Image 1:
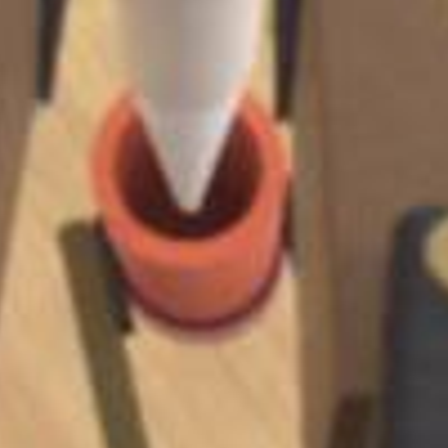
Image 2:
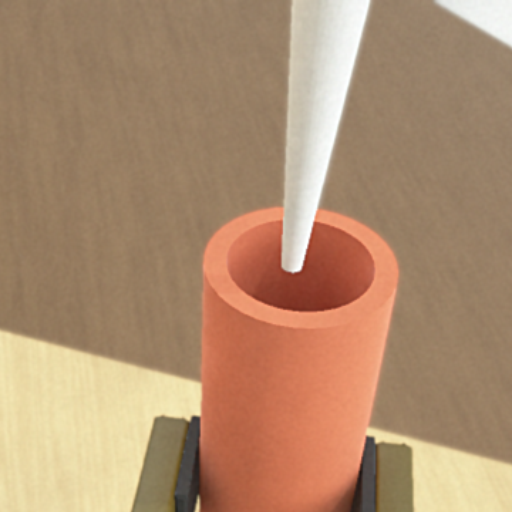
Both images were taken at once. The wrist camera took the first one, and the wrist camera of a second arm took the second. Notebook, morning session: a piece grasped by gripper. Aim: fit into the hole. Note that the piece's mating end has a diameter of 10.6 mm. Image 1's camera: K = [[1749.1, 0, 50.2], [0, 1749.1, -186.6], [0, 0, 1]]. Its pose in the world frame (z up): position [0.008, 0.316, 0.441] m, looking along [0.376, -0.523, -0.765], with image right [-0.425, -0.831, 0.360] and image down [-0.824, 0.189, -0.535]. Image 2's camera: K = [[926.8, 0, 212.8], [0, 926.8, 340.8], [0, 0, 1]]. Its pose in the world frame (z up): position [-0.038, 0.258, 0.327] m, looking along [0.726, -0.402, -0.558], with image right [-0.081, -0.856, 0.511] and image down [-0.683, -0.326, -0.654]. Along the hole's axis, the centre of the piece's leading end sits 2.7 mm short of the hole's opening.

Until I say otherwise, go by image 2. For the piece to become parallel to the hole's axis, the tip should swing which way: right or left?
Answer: right
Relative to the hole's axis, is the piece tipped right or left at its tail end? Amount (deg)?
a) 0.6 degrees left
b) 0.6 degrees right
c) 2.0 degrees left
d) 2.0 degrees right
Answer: d
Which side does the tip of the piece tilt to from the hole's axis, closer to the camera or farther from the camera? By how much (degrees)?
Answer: 3.0 degrees closer
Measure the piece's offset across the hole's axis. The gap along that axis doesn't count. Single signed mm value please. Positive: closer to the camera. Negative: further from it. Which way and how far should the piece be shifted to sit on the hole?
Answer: -4.1
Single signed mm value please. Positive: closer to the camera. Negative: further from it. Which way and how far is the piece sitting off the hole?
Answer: 4.1
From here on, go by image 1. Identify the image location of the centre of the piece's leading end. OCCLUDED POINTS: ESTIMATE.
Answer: [188, 201]
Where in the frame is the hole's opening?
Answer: [187, 166]
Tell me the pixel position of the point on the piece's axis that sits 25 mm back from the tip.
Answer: [187, 140]
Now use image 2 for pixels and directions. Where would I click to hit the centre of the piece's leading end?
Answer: [291, 266]
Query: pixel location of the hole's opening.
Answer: [300, 263]
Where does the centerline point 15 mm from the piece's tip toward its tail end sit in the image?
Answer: [310, 136]
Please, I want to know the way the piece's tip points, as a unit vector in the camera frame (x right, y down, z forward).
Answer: [-0.06, 0.76, 0.65]
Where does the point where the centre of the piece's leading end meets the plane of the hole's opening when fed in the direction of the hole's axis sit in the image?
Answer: [289, 285]
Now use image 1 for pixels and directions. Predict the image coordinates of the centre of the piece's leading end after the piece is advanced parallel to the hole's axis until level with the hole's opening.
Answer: [188, 205]
